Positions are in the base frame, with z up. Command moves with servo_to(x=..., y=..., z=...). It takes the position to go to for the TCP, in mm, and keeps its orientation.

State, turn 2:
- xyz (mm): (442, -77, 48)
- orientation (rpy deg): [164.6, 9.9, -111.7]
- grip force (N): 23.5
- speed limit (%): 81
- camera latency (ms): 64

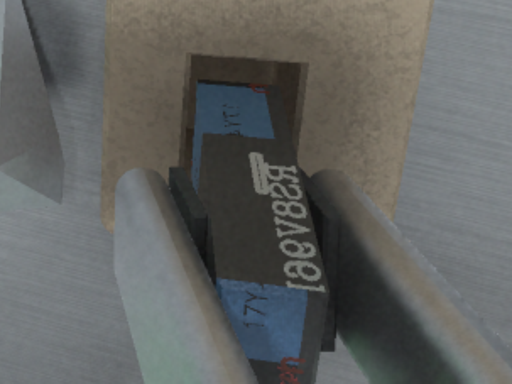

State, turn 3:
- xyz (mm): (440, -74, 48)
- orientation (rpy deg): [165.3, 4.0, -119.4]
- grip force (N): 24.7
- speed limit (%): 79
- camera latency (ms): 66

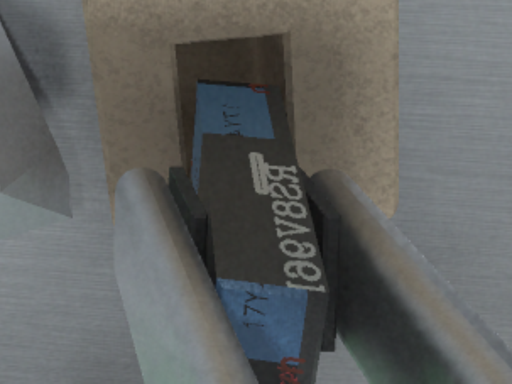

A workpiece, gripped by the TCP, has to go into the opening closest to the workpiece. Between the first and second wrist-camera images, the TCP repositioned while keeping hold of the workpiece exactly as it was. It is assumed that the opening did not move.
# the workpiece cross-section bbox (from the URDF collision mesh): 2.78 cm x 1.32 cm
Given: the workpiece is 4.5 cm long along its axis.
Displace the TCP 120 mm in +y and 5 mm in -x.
servo_to(x=435, y=46, z=48)
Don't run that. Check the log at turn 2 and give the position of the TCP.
(442, -77, 48)
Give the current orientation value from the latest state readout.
[165.3, 4.0, -119.4]
